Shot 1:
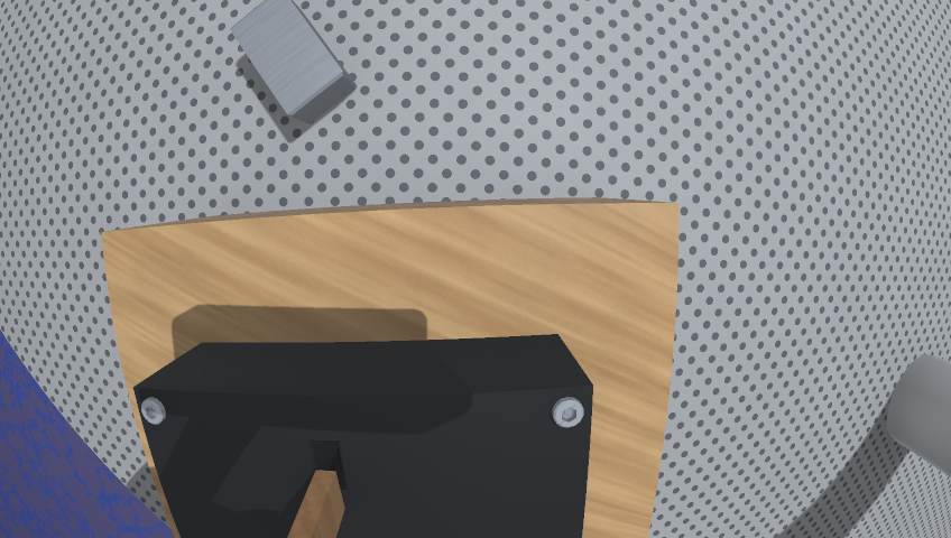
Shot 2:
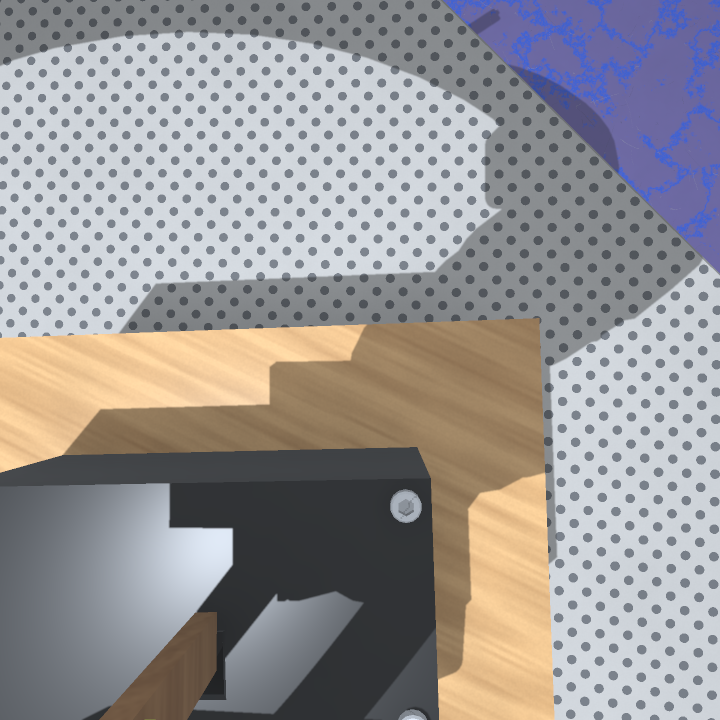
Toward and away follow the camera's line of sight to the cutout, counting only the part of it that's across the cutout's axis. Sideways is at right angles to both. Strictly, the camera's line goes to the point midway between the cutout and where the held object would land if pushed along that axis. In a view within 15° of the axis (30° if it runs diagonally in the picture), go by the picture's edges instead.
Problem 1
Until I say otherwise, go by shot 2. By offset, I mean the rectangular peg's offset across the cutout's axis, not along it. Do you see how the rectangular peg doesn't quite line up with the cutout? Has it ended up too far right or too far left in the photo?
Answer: It's ended up too far left.

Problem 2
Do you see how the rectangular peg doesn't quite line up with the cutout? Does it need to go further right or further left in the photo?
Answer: It needs to go further right.

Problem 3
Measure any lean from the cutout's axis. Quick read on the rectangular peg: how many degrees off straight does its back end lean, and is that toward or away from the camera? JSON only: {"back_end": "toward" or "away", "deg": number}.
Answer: {"back_end": "toward", "deg": 7}

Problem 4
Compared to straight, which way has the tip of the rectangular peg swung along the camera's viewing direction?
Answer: Away from the camera

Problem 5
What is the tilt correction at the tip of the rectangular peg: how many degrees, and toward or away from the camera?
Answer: 7° toward the camera

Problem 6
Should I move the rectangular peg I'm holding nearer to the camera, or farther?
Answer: I should move it farther.

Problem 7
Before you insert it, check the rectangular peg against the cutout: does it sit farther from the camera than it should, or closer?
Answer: Closer
